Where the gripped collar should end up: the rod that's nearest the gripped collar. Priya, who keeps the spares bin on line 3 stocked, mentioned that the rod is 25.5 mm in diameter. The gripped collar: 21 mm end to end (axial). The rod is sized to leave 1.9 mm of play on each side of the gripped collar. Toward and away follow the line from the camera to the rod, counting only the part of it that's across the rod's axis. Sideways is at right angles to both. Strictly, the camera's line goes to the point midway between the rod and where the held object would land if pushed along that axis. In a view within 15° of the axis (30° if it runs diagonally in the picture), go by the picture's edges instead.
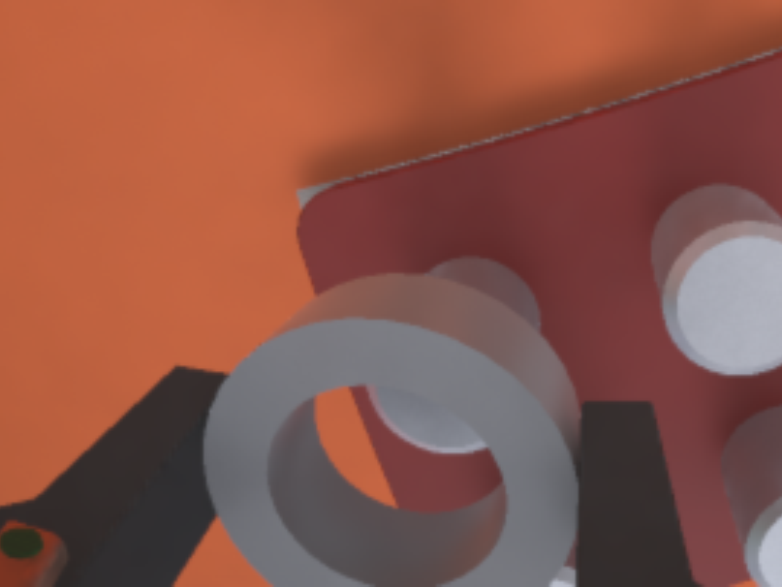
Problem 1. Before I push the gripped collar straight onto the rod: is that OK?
Yes. It's lined up and straight, so push it straight on.

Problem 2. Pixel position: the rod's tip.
[442, 388]

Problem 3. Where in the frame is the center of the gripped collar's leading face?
[416, 425]

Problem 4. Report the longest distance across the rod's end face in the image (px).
139 px

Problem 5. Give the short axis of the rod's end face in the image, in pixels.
120 px

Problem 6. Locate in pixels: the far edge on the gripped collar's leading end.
[361, 541]

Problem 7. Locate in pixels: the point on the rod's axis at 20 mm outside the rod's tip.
[419, 440]

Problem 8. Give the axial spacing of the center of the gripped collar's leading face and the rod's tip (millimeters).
15.9 mm

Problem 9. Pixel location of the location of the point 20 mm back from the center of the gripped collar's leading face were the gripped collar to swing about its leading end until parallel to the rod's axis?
[385, 489]

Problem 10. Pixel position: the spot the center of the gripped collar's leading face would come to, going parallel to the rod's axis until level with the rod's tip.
[435, 385]

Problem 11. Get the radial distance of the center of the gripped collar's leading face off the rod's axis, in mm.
1.2 mm
